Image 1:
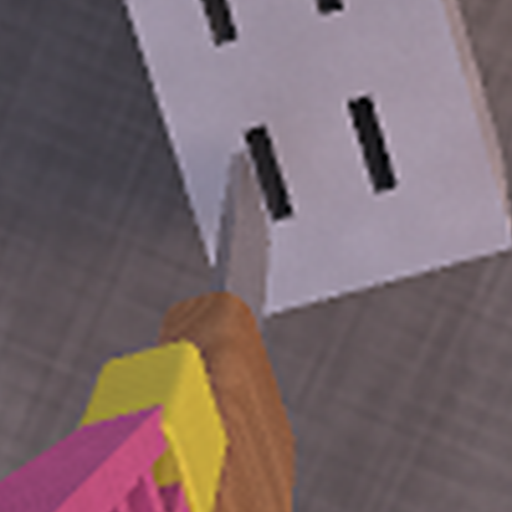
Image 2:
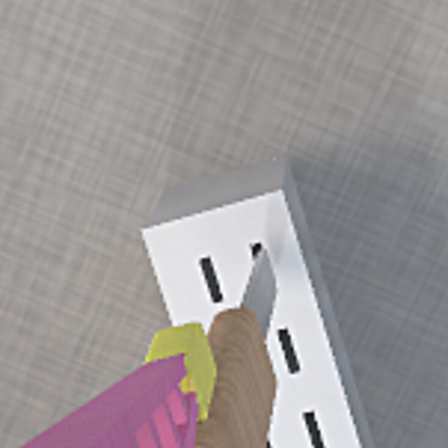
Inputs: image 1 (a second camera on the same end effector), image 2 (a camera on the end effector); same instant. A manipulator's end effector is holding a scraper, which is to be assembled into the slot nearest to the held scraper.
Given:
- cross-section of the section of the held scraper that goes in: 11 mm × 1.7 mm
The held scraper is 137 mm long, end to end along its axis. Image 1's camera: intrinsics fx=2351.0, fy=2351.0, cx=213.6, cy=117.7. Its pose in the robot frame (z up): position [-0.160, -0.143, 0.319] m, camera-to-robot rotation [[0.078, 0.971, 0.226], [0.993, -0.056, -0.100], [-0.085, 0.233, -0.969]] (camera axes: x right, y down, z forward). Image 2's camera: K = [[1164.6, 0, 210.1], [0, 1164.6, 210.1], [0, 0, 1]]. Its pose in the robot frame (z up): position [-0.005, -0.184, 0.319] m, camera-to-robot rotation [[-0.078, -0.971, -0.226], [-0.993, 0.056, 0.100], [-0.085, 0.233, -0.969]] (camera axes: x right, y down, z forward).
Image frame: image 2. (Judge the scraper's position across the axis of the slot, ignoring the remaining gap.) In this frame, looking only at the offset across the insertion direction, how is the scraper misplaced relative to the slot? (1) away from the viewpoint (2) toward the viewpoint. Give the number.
2
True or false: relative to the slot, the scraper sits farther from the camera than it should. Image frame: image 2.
False
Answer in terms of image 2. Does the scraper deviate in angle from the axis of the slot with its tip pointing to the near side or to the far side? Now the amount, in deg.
far side, 1.2°
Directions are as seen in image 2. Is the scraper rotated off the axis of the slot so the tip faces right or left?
right
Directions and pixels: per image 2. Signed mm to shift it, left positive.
2 mm
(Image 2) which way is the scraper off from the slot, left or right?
right
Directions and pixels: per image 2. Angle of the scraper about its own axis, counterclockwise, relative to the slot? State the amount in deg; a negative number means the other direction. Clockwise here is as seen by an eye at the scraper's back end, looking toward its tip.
0.0
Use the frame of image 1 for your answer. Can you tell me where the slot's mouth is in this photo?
(268, 173)
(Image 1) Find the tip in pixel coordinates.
(252, 183)
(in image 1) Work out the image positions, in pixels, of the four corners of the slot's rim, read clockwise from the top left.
(242, 131), (265, 124), (294, 216), (271, 222)
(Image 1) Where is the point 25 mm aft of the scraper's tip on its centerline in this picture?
(244, 246)
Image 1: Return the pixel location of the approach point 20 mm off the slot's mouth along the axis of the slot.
(258, 217)
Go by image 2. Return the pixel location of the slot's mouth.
(262, 266)
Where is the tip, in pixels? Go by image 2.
(269, 265)
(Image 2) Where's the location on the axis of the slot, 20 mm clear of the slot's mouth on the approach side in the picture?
(258, 289)
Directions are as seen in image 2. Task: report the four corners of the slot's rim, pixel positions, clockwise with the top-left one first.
(249, 245), (260, 242), (274, 287), (263, 290)
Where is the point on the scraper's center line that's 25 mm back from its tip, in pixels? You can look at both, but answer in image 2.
(261, 292)
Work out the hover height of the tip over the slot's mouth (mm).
2 mm
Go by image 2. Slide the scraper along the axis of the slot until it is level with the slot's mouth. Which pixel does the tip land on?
(269, 263)
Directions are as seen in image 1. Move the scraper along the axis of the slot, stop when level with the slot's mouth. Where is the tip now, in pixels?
(253, 180)
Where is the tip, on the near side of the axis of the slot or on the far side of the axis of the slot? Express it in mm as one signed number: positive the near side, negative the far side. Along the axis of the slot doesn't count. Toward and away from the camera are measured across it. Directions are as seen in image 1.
-1
